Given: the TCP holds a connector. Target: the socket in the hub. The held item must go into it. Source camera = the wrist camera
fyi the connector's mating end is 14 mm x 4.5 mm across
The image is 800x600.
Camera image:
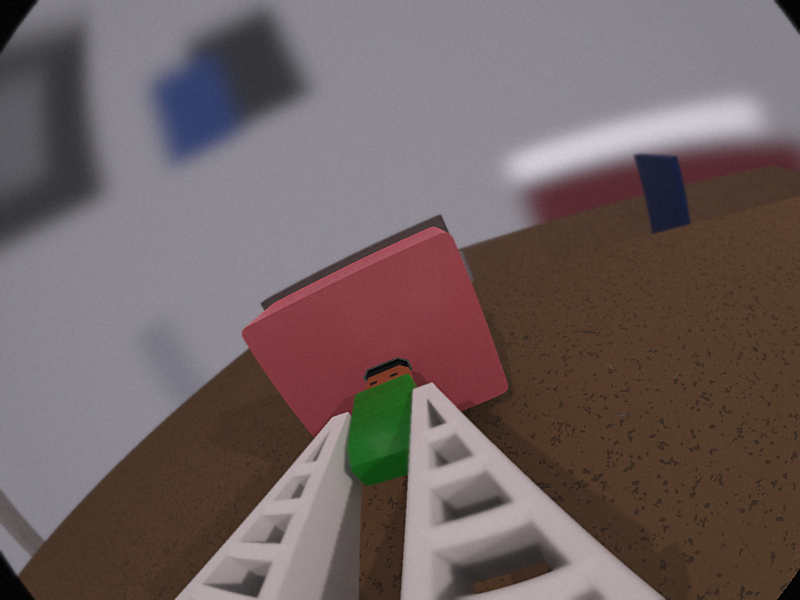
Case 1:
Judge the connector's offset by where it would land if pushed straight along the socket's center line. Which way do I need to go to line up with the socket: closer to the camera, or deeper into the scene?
Deeper into the scene.
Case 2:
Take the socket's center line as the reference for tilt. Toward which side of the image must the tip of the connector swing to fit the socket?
Right
